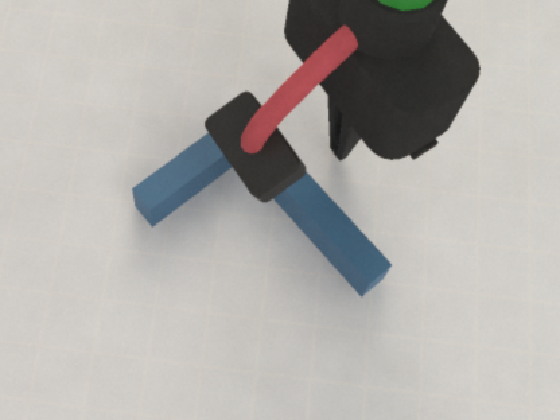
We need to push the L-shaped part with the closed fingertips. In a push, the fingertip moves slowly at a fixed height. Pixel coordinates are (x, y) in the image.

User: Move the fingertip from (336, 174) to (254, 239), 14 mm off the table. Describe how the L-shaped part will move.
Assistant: It slides, and turns clockwise by about 35° (seen from above).
